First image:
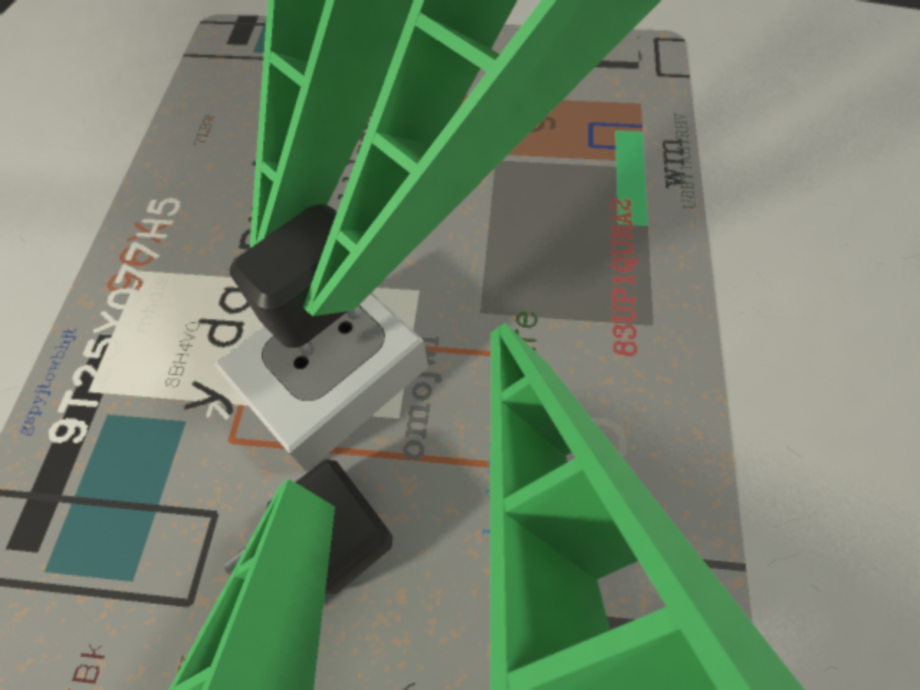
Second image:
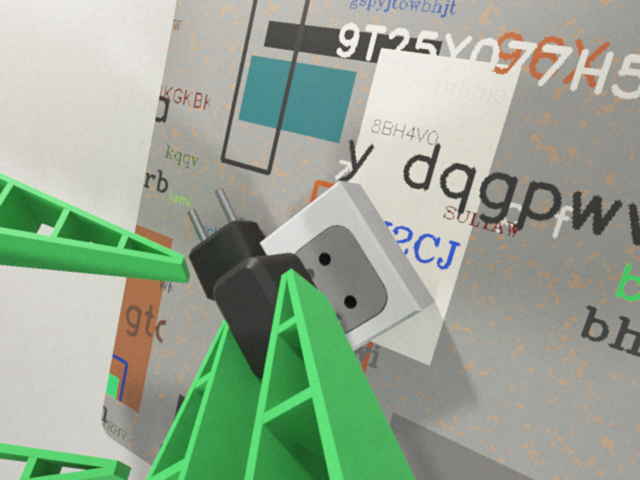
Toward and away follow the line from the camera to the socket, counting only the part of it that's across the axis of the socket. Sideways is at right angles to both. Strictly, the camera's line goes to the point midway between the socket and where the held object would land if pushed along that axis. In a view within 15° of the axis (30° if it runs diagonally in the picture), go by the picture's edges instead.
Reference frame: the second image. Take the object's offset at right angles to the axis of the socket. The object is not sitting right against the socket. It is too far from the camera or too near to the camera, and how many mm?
Too far from the camera, by 3.0 mm.
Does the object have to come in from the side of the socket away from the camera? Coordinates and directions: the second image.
Yes
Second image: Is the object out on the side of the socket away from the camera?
Yes
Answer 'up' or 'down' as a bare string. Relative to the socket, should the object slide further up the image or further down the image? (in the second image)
up
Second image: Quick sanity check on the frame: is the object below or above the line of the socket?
Below
